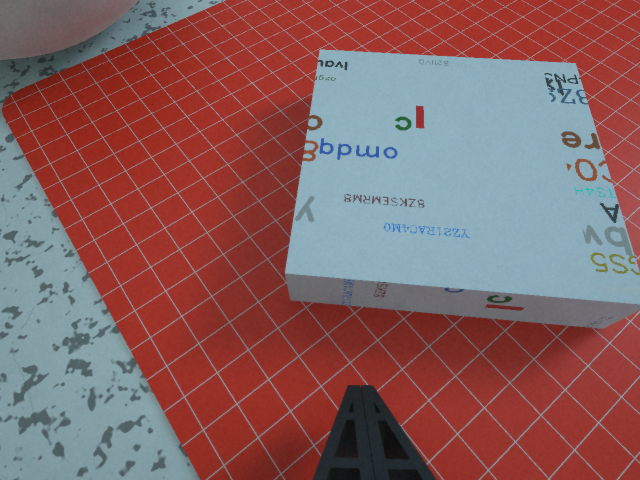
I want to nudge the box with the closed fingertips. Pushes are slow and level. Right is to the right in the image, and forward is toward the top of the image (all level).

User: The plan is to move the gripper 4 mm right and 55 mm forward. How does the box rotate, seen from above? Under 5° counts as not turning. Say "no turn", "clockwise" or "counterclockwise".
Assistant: clockwise
